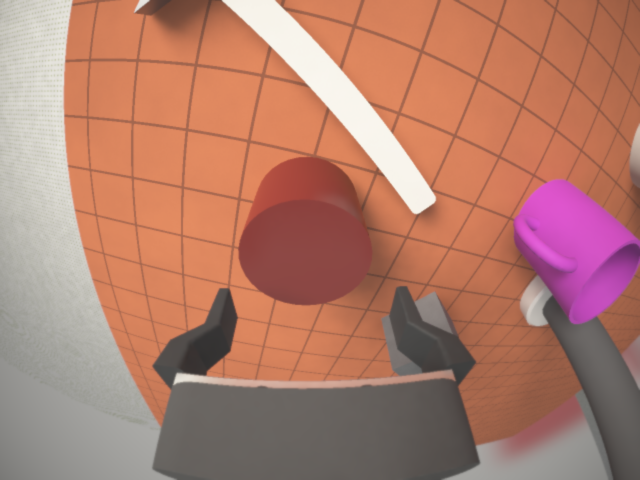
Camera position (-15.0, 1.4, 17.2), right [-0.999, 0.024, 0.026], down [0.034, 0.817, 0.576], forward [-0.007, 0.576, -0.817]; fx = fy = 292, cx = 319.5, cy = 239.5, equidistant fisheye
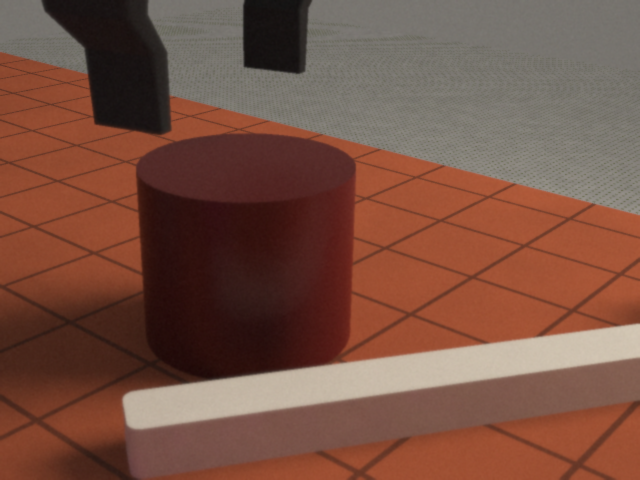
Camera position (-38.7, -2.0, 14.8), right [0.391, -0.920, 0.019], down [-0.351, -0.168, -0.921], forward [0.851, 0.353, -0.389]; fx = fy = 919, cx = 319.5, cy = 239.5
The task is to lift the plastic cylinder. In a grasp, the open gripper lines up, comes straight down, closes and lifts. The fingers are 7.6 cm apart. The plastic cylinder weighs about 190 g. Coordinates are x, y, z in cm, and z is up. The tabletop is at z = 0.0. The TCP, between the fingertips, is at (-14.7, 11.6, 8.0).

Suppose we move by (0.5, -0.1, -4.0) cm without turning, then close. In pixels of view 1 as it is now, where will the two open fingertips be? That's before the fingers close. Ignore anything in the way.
(239, 251) and (369, 250)

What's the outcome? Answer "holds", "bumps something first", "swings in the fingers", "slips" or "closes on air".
holds

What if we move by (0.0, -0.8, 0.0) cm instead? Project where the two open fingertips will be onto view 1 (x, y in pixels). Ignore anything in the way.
(230, 293) and (394, 291)

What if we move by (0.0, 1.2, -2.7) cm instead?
(247, 282) and (379, 281)

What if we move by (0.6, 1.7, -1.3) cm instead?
(234, 307) and (371, 307)

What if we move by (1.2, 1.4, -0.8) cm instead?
(221, 310) and (363, 310)

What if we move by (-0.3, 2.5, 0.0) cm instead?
(249, 335) and (390, 333)

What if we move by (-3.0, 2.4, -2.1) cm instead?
(300, 304) and (426, 299)

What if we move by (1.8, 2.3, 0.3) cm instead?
(211, 336) and (352, 337)

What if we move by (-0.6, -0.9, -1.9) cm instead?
(248, 264) and (398, 262)
